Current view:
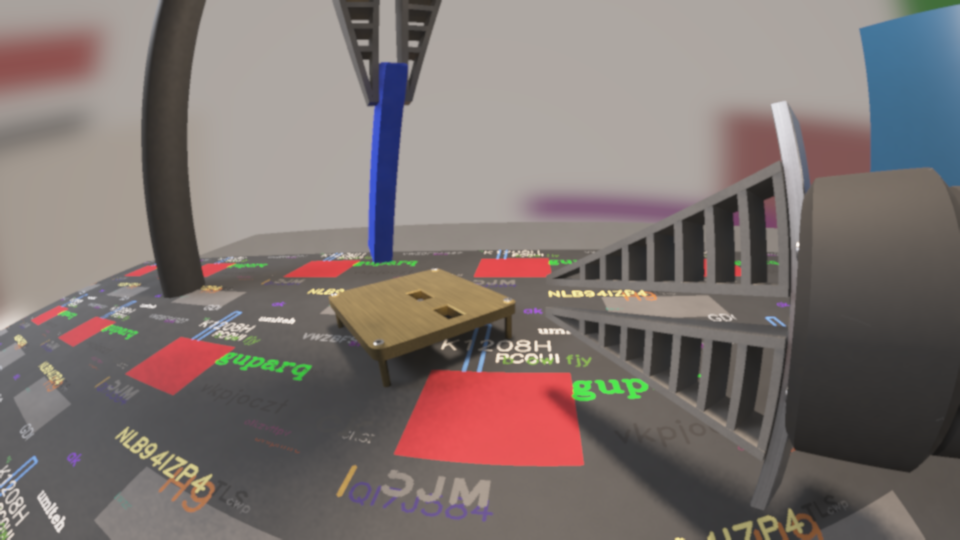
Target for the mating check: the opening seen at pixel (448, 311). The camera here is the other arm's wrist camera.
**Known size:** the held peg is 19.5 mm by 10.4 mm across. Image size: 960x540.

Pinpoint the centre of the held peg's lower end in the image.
(379, 255)
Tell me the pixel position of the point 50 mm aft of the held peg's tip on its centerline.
(383, 170)
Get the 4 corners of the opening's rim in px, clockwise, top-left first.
(432, 308), (447, 304), (464, 313), (449, 318)
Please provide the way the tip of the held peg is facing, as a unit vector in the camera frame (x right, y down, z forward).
[-0.16, 0.84, 0.52]
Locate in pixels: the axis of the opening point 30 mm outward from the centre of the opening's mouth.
(444, 266)
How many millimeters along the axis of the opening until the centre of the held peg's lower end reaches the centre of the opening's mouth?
43.6 mm
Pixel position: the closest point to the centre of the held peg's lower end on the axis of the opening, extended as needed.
(442, 244)
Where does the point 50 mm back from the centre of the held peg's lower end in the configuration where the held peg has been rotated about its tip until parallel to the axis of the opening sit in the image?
(371, 166)
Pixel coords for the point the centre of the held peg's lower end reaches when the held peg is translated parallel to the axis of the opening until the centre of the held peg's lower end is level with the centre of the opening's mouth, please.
(389, 324)
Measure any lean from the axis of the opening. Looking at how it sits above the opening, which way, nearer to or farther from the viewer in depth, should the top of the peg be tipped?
Away from the viewer
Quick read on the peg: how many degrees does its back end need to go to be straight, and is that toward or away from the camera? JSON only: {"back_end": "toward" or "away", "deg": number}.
{"back_end": "away", "deg": 17}
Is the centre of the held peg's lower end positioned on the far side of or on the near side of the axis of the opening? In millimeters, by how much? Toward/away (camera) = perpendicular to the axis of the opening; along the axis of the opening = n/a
Near side, 10.4 mm
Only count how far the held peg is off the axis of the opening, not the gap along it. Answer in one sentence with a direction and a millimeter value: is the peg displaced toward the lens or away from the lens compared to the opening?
It is displaced 10.4 mm toward the lens.
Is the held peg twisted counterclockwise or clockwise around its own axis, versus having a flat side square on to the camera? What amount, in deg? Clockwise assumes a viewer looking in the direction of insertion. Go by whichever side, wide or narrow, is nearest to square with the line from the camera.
Counterclockwise, 12 degrees
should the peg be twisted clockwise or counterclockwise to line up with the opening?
counterclockwise
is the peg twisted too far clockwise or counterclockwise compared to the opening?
clockwise
